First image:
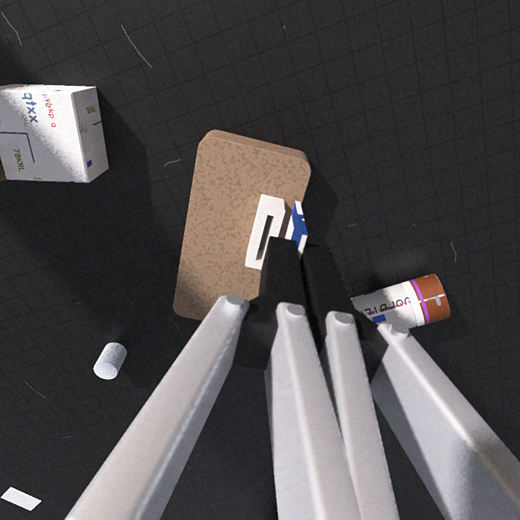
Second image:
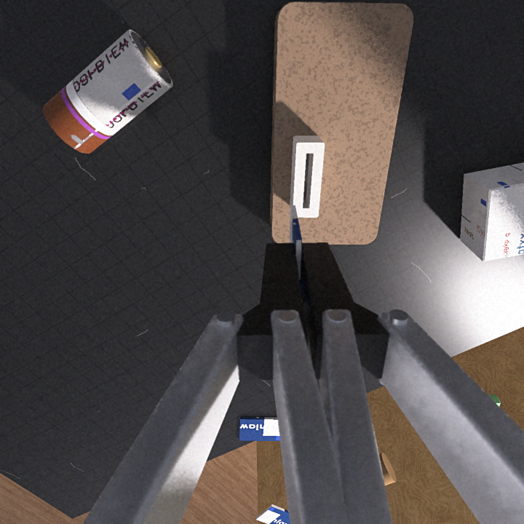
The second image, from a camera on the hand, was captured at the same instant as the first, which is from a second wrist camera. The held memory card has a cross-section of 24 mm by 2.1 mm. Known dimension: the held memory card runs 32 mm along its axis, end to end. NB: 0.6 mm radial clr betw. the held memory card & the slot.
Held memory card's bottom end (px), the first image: x=290, y=227
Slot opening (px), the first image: x=264, y=239
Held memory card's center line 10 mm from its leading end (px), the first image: x=291, y=237
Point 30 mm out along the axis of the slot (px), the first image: x=262, y=270
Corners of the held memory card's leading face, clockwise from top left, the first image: x=294, y=200, x=299, y=201, x=286, y=252, x=281, y=251
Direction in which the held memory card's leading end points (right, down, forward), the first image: [0.00, -0.49, 0.87]
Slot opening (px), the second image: x=307, y=181
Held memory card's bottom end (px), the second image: x=292, y=232
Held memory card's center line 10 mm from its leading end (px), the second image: x=293, y=242
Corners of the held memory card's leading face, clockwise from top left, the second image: x=290, y=205, x=295, y=205, x=293, y=257, x=289, y=257
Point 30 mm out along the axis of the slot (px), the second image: x=318, y=206
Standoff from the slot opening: 17.4 mm
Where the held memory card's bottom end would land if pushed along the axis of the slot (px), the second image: x=288, y=216
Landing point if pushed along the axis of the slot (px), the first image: x=289, y=212
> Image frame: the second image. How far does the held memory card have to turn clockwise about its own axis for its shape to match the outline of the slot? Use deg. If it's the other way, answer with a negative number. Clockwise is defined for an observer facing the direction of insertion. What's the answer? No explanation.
2
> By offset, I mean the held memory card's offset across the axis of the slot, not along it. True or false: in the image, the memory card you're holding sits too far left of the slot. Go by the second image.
True
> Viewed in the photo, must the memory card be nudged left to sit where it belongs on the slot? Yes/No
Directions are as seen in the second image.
No
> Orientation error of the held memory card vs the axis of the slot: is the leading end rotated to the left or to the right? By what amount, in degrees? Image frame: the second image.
2° right
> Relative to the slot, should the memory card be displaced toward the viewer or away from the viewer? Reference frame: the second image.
Toward the viewer
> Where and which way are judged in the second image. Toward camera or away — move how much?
12.8 mm toward the camera.
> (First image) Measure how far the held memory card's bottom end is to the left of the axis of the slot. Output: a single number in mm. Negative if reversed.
-11.7
